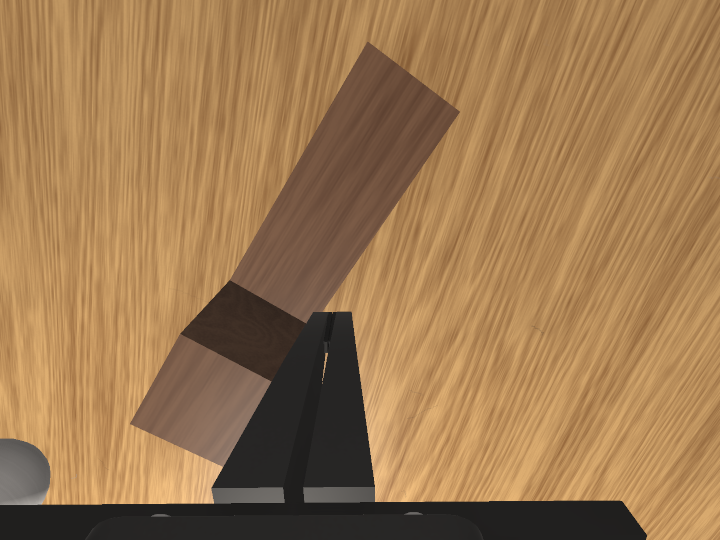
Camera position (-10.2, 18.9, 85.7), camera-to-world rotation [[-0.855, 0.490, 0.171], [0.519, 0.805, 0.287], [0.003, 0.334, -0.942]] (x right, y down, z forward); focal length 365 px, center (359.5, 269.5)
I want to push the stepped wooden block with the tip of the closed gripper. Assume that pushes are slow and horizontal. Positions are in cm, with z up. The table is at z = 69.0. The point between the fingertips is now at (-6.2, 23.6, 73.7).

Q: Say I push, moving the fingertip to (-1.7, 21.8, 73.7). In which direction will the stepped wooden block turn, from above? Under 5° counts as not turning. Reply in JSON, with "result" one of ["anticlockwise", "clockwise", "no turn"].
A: {"result": "no turn"}

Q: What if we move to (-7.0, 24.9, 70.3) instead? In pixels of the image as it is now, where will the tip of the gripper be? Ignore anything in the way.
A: (367, 298)
